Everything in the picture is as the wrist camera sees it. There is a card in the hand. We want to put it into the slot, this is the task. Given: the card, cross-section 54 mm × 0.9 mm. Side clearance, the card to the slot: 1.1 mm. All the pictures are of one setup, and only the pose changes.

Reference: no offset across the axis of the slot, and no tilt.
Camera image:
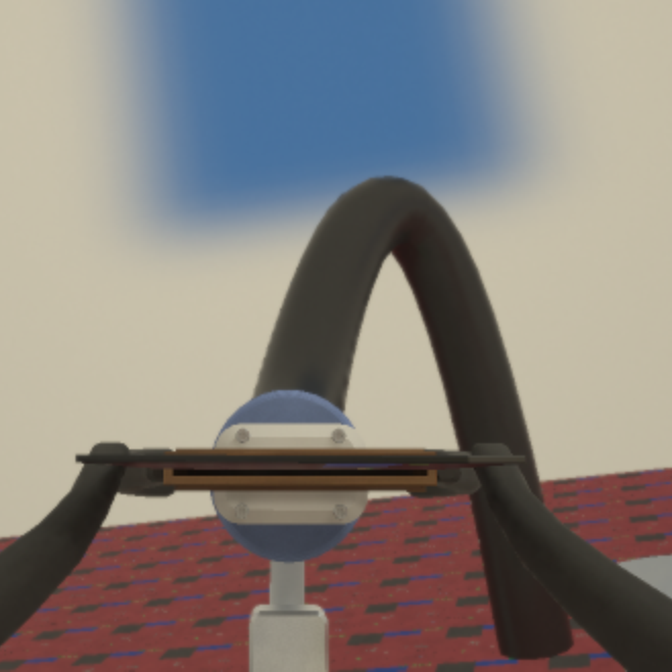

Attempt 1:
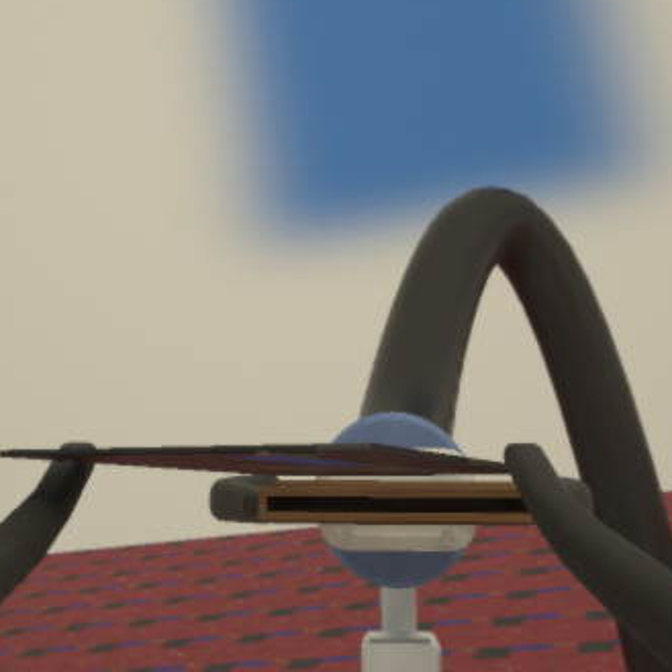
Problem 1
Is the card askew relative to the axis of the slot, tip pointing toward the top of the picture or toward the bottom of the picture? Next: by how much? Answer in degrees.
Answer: down, 1 degree
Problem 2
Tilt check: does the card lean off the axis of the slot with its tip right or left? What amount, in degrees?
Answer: right, 19 degrees
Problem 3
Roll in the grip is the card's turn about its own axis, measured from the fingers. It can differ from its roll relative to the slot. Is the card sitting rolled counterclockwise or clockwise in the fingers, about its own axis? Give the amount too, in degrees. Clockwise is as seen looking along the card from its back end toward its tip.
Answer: 0 degrees

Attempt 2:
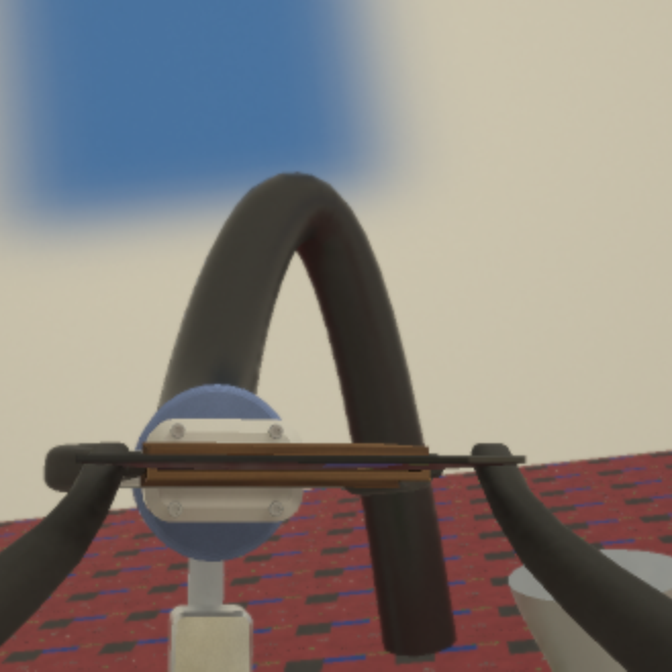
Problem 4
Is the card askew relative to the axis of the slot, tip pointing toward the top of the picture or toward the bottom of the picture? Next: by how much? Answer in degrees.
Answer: 0 degrees
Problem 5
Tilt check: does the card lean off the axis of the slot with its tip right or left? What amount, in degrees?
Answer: right, 8 degrees
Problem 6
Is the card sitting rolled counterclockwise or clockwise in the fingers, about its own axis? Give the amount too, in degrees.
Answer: 0 degrees

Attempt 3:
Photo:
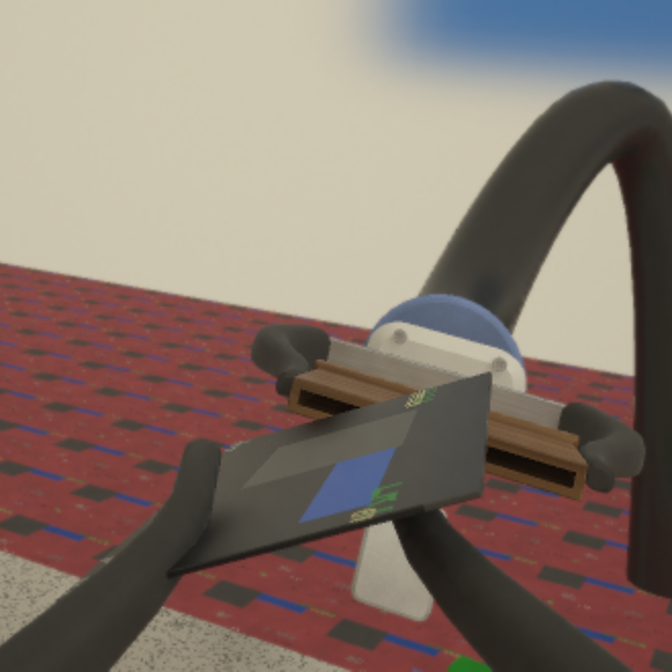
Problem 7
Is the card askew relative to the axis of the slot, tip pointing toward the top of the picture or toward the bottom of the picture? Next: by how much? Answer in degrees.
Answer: up, 6 degrees
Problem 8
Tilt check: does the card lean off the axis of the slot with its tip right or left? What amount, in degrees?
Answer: right, 2 degrees
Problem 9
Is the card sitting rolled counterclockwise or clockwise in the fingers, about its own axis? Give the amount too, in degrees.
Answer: counterclockwise, 17 degrees

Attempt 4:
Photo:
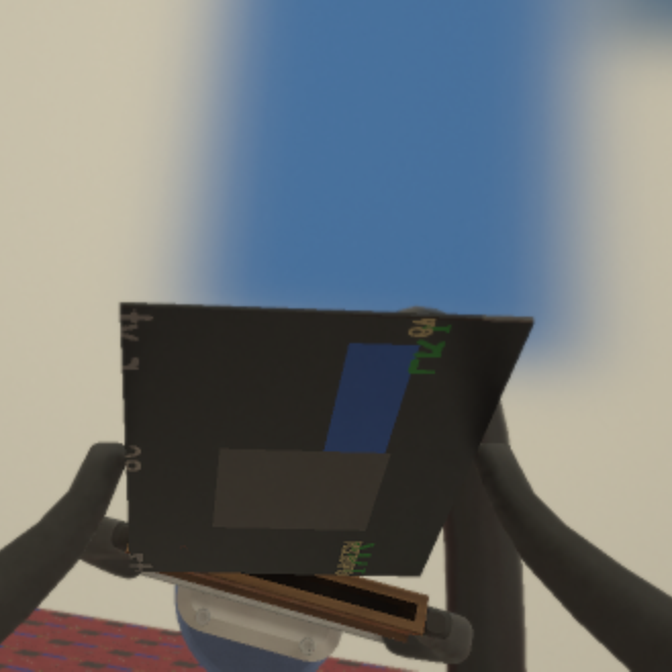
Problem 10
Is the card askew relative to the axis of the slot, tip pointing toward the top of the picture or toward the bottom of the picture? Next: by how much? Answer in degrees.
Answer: down, 19 degrees
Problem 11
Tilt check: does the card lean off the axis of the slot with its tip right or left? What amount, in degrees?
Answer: left, 4 degrees
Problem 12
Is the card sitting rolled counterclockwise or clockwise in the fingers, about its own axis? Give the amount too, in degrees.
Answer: counterclockwise, 1 degree

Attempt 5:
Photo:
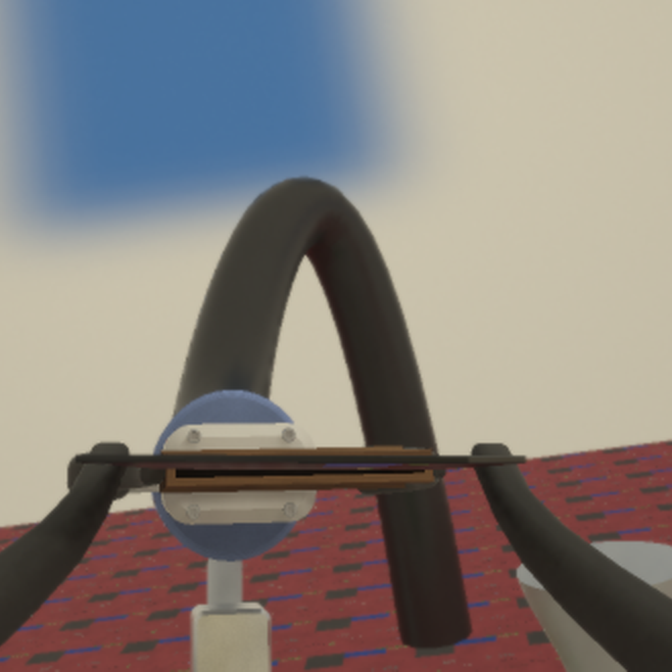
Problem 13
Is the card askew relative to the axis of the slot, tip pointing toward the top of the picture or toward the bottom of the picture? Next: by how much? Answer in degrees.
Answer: 0 degrees
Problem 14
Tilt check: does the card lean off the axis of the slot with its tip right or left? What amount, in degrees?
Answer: right, 7 degrees
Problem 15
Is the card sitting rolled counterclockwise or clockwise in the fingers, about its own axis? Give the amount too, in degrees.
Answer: 0 degrees

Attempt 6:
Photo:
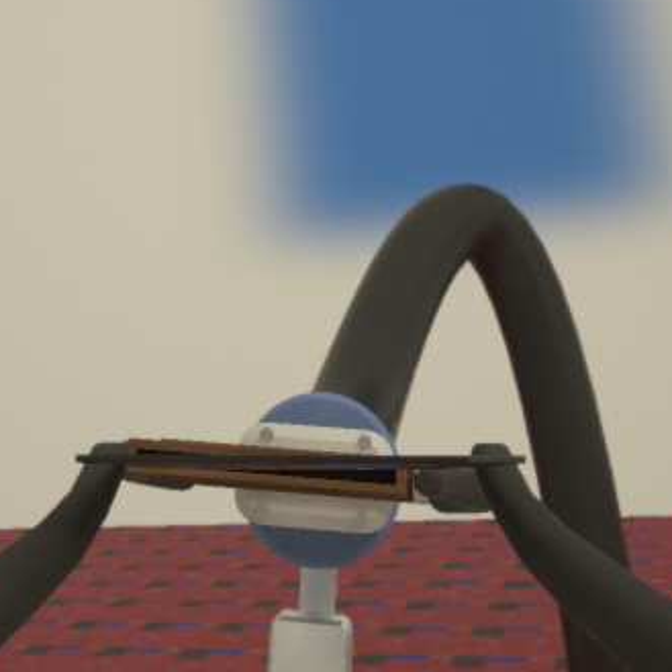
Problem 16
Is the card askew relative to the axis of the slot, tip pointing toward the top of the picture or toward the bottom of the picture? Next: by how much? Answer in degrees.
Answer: up, 1 degree
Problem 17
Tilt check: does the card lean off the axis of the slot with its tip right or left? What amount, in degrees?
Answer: left, 6 degrees
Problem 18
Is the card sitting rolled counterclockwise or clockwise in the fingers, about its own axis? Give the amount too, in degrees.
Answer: 0 degrees

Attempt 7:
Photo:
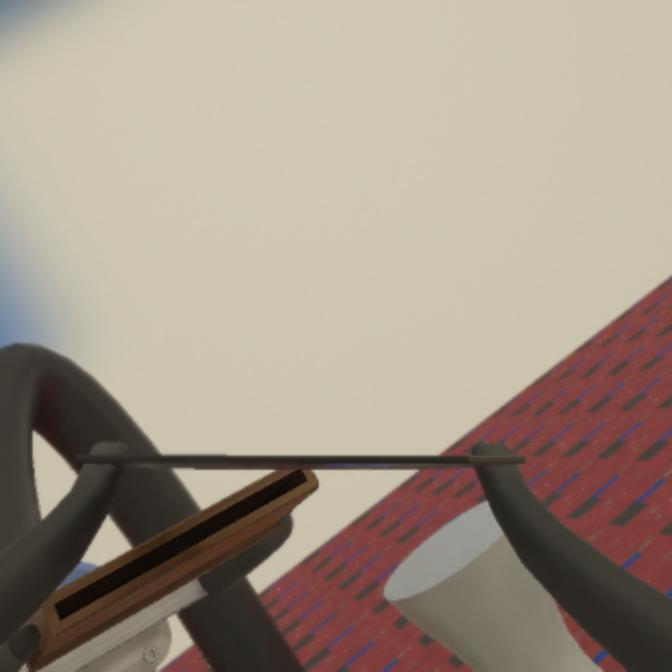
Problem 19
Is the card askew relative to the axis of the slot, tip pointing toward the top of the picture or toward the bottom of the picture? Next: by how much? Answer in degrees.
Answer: up, 14 degrees
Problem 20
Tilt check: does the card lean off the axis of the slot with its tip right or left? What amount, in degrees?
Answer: right, 16 degrees
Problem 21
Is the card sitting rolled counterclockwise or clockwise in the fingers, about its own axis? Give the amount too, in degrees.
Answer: 0 degrees
